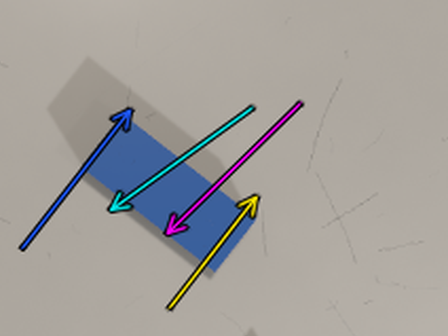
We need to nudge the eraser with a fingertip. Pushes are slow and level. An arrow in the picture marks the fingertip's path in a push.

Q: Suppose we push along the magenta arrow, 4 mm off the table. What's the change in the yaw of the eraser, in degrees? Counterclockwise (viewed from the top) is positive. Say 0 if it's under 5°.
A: -51
